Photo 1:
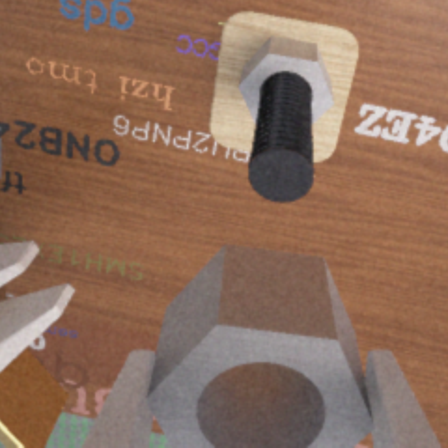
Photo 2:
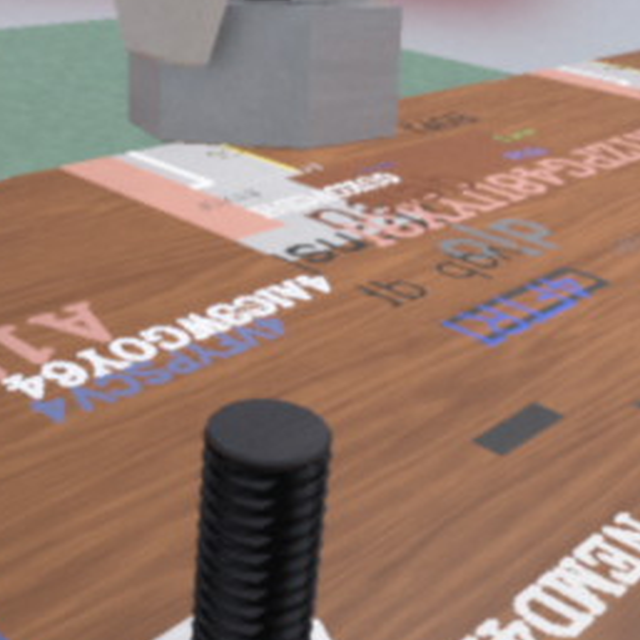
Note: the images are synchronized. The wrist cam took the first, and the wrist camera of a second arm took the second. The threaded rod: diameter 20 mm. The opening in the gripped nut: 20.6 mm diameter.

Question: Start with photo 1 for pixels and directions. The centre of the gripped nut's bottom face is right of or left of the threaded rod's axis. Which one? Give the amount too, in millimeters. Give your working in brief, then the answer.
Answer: Leading end at (261,318), threaded rod at (280,177)
Gap along the axis ≈ 45.5 mm
Pushed straight on, it lands at (274,164)
Its miss has a component of 7.2 px left
Scale that way ≈ 3.49 px/mm
Offset = 7.2 / 3.49 = 2.1 mm
=> 2.1 mm left

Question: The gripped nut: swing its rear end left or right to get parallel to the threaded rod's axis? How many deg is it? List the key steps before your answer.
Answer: Leading end at (261,318)
10 mm back along its center line: (261,369)
If it were straight, that would be at (256,374)
The difference has a component of 4.4 px right
At about 5.77 px/mm, that's 4.4 / 5.77 = 0.8 mm
Its rear end leans asin(0.8 / 10) = 5° that way, so its leading end points left
=> 5 deg left

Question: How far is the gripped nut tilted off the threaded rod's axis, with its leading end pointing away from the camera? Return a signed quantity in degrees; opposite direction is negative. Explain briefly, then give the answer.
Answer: If it were straight, the gripped nut would be seen about 54° from end-on
It's seen about 47° from end-on
Its rear end leans 54 - 47 = 7° closer to the camera, so its leading end points farther from the camera
=> 7

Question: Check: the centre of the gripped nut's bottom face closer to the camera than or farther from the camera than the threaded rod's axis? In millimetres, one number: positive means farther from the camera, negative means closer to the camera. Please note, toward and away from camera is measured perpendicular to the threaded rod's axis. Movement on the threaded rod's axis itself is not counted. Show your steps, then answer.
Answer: Photo 1: leading end at (261,318), threaded rod at (280,177)
Photo 2: leading end at (259,130), threaded rod at (269,428)
Let g be the gap along the axis, d the offset away from photo 1's camera, and s the offset to the right in photo 1
s ≈ -2.1 mm
In photo 1 it looks 25.9 mm out along the axis: 0.64 g + 0.77 d + 0.01 s = 25.9
In photo 2 it looks 39.6 mm out along the axis: 0.87 g - 0.27 d + 0.42 s = 39.6
Solving: g = 45.3 mm, d = -4.0 mm
=> -4.0

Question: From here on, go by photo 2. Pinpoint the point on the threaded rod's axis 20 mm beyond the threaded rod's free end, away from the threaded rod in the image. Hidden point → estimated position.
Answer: (279,306)

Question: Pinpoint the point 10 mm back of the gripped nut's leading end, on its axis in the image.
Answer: (260,55)

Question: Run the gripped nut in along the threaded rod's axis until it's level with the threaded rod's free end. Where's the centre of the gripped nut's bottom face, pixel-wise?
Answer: (237,423)
